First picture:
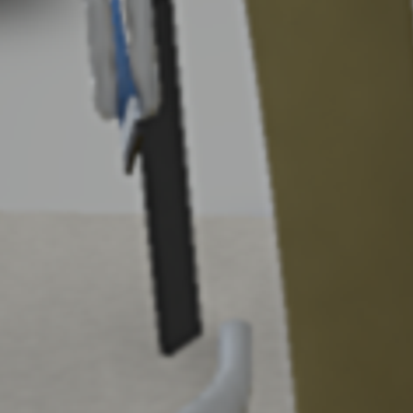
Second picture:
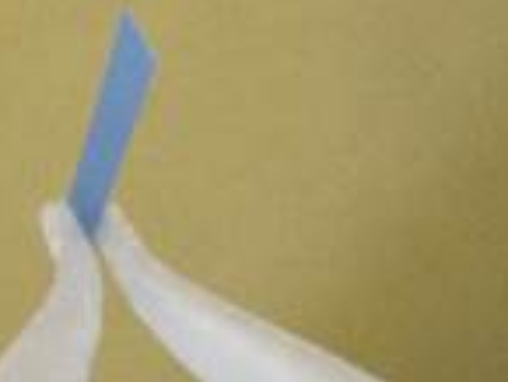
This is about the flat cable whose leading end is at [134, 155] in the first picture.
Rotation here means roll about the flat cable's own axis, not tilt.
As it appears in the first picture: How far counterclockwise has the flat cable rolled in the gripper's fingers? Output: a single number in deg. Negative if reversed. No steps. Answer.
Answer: -17
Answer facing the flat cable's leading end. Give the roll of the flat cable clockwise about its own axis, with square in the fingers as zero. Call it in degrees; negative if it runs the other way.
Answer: 17
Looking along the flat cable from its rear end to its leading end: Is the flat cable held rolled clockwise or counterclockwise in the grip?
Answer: Counterclockwise
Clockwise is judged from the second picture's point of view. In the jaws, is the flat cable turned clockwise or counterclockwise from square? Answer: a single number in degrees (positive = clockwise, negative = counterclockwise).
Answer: -17
